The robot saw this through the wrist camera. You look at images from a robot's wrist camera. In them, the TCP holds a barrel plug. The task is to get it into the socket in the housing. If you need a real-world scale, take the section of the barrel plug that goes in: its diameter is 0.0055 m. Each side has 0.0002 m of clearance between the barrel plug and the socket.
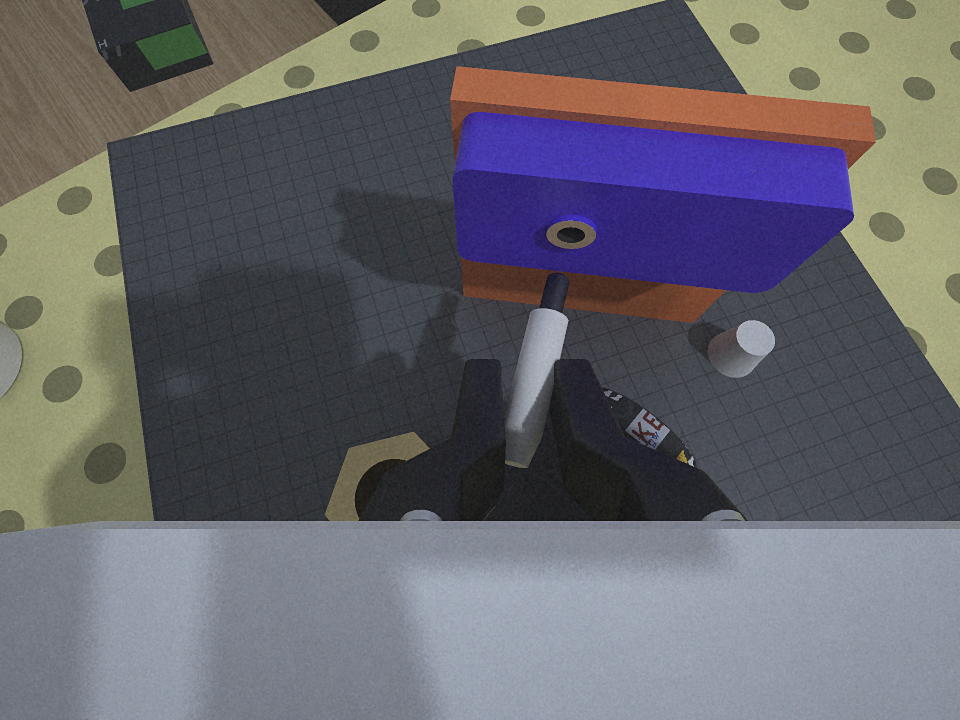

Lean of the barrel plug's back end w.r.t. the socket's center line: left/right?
left
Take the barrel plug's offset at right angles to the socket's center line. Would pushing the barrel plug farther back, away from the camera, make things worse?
Yes
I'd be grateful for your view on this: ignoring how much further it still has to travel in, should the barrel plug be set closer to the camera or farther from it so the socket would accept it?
closer
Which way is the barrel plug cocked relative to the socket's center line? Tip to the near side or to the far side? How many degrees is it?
1° to the far side
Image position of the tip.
[558, 277]
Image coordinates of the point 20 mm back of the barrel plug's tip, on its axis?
[540, 353]
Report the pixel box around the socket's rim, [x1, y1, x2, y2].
[556, 227, 585, 243]
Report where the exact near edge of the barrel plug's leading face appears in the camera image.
[559, 272]
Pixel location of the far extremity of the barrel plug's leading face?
[558, 281]
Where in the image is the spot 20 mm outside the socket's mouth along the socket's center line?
[564, 321]
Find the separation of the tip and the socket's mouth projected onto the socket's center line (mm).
1.7
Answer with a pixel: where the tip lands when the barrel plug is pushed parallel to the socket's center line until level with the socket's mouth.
[559, 270]
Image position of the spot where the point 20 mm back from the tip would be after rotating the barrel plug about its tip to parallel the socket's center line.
[552, 355]
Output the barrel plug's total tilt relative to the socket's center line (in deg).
8
